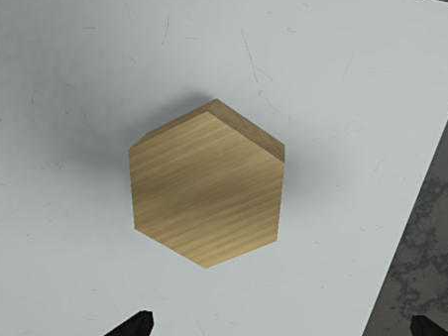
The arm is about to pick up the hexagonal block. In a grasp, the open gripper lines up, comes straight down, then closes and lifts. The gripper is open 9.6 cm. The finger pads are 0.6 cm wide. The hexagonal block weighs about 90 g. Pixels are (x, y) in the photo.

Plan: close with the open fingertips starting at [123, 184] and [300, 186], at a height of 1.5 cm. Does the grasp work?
Yes.
